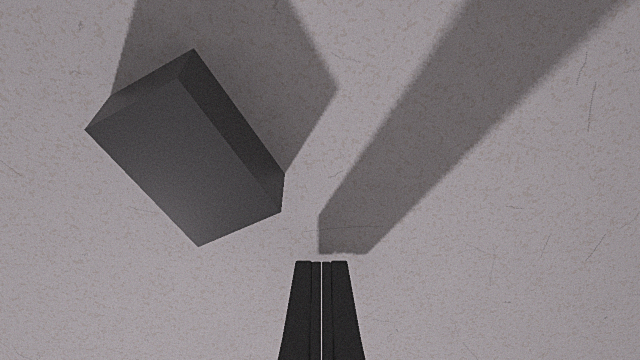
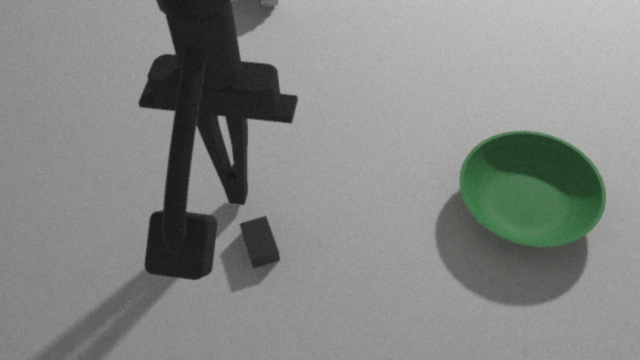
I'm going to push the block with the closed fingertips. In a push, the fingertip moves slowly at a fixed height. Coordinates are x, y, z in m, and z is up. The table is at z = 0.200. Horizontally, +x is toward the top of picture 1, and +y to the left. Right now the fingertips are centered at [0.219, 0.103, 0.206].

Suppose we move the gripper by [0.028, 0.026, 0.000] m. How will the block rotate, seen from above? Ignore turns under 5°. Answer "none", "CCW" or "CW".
CW
